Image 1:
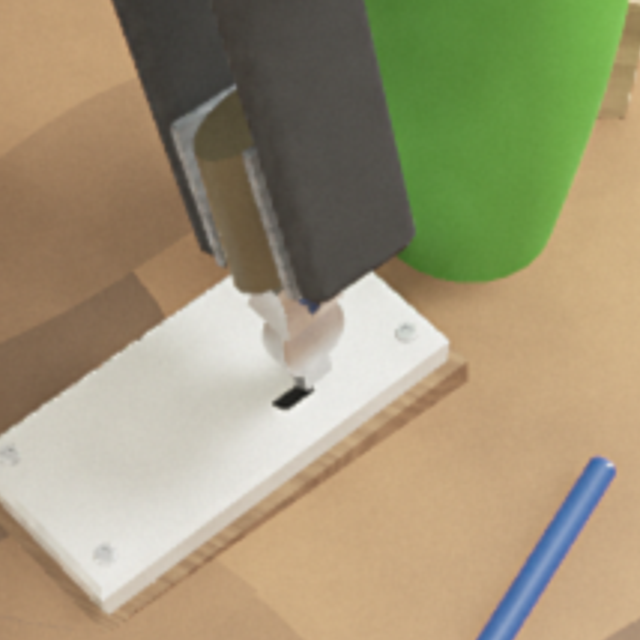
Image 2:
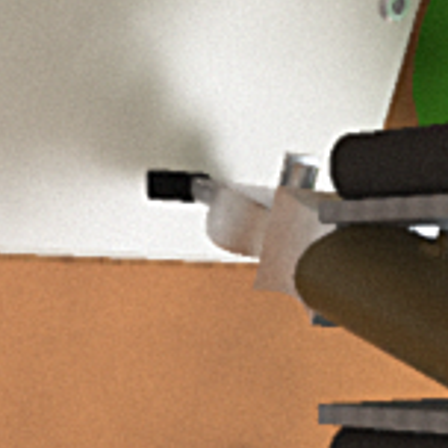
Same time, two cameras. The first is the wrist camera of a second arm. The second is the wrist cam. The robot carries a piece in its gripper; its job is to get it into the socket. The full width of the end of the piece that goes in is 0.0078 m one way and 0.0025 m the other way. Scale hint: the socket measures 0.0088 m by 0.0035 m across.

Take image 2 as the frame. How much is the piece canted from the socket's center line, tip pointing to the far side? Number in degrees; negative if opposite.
7
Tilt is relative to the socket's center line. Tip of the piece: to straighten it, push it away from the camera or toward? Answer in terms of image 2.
Toward
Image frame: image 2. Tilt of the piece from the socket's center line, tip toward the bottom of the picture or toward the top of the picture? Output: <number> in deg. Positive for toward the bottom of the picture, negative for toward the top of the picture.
1
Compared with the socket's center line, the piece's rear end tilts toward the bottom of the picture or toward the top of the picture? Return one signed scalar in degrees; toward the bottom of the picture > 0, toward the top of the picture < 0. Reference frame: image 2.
-1
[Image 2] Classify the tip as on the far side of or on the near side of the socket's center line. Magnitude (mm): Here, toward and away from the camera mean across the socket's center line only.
far side, 4.8 mm
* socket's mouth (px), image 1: (295, 395)
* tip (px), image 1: (315, 376)
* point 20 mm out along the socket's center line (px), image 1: (287, 314)
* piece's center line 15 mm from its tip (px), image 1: (300, 318)
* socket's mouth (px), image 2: (176, 186)
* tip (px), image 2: (217, 191)
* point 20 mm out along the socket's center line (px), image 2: (290, 253)
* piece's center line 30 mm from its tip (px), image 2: (376, 275)
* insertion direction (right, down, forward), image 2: [-0.63, -0.43, 0.64]
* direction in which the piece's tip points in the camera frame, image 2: [-0.56, -0.37, 0.74]
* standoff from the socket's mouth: 0.9 mm
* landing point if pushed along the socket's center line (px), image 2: (213, 188)
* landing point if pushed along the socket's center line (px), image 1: (316, 379)
